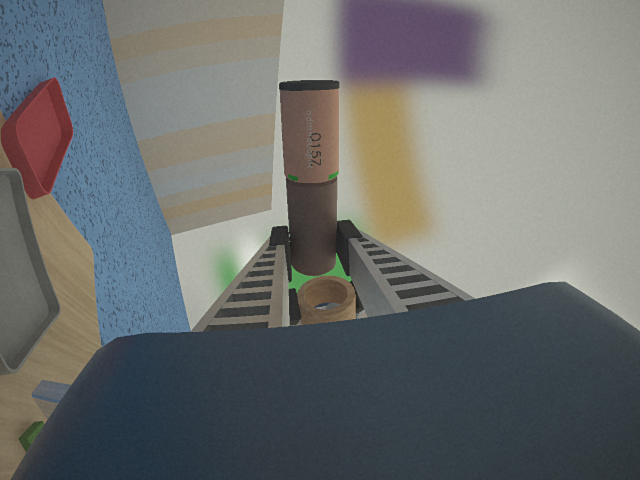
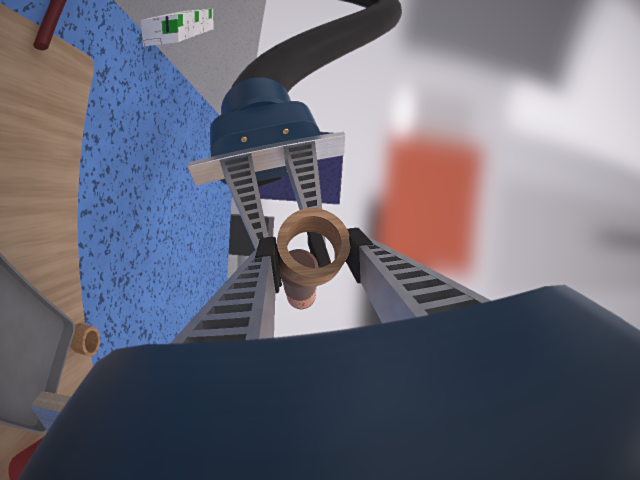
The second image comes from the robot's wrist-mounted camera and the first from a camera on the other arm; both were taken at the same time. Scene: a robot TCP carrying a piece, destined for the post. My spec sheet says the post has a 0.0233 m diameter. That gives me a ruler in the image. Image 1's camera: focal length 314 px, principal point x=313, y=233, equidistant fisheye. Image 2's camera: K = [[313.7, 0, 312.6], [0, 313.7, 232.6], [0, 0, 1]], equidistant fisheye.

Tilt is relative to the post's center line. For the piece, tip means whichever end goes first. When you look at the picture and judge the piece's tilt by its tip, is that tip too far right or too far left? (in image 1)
The tip is too far left.
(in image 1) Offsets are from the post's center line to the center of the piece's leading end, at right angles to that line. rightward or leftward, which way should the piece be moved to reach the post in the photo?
leftward
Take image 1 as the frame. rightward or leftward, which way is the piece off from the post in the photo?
rightward
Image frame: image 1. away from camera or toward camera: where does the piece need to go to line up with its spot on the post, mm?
toward camera, 2.0 mm
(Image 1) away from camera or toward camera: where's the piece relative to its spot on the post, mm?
away from camera, 2.0 mm
